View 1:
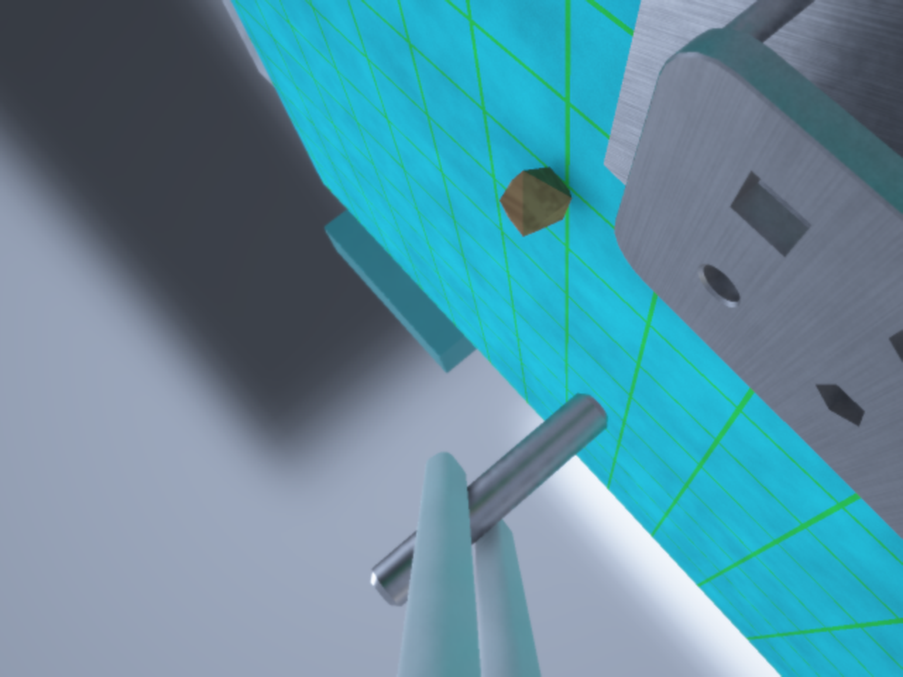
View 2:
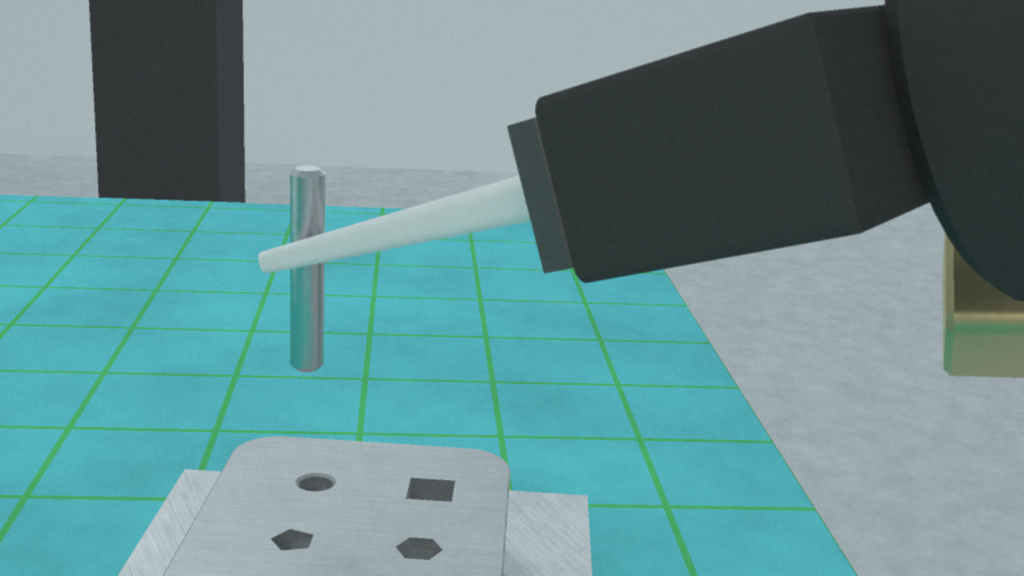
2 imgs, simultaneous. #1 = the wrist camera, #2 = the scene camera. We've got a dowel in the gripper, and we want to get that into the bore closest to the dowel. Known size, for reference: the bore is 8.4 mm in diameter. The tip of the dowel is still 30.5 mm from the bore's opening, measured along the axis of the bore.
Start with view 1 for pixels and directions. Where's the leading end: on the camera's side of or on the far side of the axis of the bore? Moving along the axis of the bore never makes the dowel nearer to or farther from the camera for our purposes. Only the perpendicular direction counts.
Far side
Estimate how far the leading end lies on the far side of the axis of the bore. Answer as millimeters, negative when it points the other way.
2
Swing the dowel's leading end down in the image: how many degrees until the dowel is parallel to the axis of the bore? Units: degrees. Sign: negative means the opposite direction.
0
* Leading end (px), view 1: (596, 406)
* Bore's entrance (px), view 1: (718, 285)
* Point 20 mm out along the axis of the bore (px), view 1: (635, 357)
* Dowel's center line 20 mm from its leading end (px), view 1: (509, 481)
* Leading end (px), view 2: (306, 368)
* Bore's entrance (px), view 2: (315, 481)
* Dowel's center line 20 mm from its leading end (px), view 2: (307, 287)
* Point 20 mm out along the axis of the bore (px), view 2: (316, 406)
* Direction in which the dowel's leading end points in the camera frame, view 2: [-0.05, 0.95, 0.31]
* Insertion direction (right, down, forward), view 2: [-0.05, 0.95, 0.31]
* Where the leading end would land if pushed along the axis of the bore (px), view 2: (306, 484)
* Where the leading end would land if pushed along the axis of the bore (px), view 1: (723, 296)
